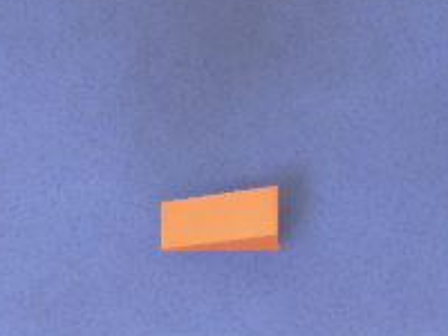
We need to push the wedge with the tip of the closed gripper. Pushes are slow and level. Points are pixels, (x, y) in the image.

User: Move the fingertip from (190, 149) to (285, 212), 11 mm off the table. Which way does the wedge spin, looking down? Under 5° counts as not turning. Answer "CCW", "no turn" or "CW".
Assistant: CW

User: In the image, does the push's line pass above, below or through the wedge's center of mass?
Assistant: Above it

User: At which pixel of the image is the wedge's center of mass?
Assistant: (234, 221)

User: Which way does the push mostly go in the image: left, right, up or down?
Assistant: right
